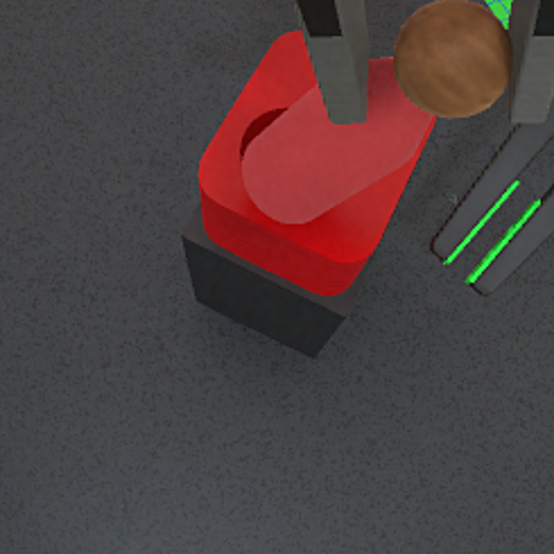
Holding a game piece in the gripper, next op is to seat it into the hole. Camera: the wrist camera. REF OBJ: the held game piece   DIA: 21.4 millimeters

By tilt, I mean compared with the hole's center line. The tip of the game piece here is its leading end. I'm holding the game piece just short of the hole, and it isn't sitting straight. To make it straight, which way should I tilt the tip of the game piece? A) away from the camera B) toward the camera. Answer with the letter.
A
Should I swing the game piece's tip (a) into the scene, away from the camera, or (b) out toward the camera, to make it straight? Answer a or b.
a
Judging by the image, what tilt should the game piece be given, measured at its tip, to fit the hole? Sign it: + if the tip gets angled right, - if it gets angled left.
23°
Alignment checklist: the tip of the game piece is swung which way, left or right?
left
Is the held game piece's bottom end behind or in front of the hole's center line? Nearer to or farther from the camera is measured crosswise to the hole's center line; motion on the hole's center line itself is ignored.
in front
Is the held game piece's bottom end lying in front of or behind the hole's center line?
in front
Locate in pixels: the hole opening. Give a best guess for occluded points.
[288, 151]
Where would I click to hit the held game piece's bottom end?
[286, 177]
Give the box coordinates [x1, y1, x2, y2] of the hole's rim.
[240, 108, 335, 196]
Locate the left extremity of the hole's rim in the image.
[241, 141]
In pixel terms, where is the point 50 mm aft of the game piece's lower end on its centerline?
[432, 72]
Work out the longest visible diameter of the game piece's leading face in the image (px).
95 px
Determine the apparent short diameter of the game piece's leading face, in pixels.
77 px
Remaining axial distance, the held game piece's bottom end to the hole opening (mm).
11 mm
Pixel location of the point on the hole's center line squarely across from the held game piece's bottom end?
[292, 129]
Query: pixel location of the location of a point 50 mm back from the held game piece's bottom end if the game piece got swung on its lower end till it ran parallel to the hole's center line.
[312, 55]
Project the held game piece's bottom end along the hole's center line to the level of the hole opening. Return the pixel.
[282, 195]
